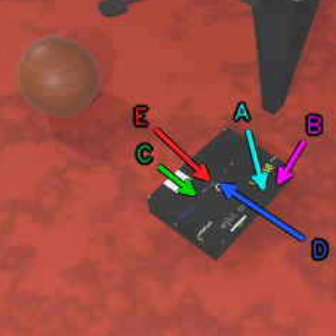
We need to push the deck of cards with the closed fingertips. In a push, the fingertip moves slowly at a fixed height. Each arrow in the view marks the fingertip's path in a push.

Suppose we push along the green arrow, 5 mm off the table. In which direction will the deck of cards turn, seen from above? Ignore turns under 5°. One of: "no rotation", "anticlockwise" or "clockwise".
anticlockwise
